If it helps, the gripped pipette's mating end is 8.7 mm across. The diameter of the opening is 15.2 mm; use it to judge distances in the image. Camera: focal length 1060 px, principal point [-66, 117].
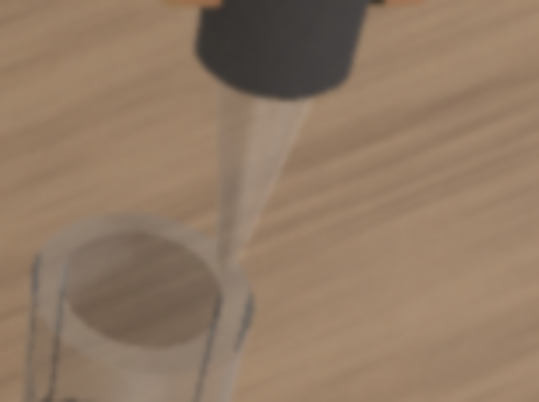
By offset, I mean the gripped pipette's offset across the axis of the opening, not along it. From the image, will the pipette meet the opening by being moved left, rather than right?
Yes
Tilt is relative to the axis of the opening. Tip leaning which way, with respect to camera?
Toward the camera.
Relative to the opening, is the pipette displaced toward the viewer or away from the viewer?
Away from the viewer
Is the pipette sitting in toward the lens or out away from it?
out
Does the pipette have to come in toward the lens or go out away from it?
in
